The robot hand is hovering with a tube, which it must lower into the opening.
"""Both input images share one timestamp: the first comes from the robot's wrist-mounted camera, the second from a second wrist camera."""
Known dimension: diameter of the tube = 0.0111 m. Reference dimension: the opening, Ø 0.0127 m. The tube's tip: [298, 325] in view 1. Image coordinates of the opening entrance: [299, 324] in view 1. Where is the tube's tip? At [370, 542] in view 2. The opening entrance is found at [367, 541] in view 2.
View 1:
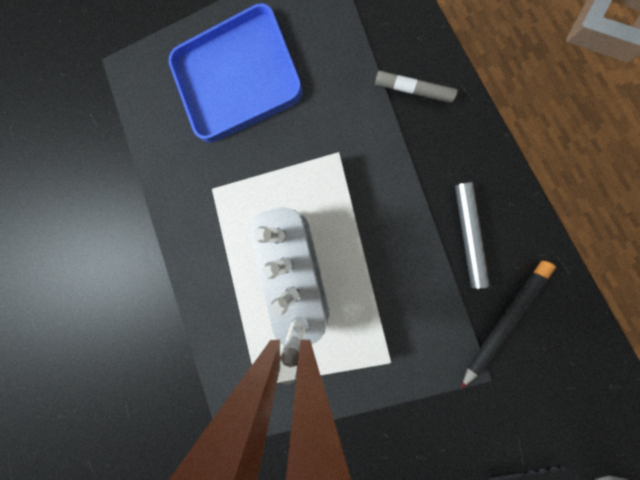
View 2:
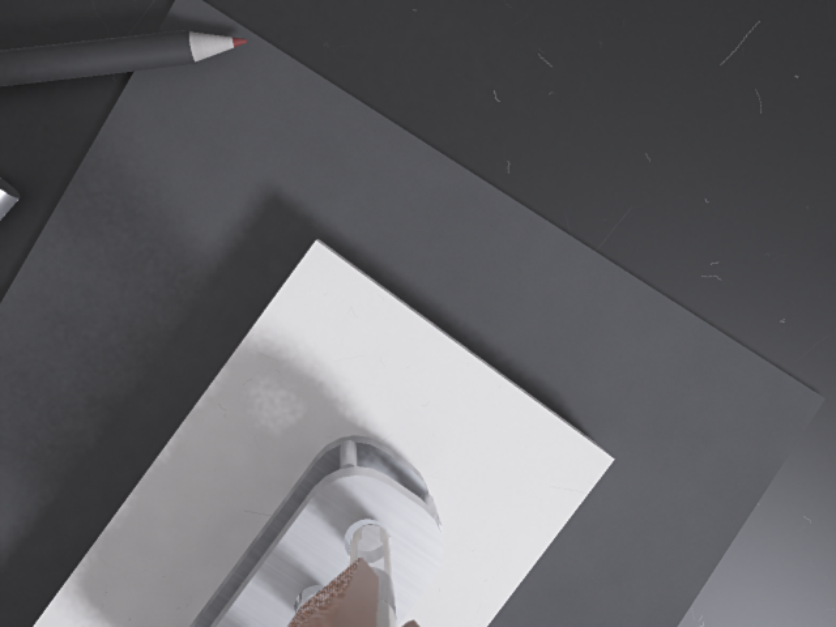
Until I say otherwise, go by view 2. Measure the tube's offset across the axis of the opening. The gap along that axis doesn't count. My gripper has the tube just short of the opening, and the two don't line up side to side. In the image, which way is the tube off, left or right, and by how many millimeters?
Right, 1 mm
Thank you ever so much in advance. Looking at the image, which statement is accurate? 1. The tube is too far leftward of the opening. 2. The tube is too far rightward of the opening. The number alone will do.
2
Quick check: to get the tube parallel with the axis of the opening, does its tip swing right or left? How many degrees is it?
left, 2 degrees
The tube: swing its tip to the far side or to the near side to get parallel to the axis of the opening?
near side
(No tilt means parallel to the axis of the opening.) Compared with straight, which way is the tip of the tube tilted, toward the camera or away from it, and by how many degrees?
Away from the camera, 6°
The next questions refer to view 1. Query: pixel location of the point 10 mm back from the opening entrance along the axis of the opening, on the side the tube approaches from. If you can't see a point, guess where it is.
[296, 328]
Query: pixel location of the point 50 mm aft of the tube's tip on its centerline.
[291, 355]
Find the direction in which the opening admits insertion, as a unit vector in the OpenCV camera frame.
[0.15, 0.00, 0.99]
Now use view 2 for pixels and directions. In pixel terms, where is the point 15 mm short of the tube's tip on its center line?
[370, 561]
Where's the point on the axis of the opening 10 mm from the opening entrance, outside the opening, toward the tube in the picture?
[368, 557]
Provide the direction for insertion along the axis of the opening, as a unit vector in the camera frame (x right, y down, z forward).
[-0.09, -0.12, 0.99]
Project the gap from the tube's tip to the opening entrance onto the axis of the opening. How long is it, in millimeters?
1 mm
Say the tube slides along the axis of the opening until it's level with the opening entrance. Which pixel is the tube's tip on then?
[370, 541]
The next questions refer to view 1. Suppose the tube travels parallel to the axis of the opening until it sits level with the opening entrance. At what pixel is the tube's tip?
[298, 325]
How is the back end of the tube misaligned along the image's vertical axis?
Tilted down
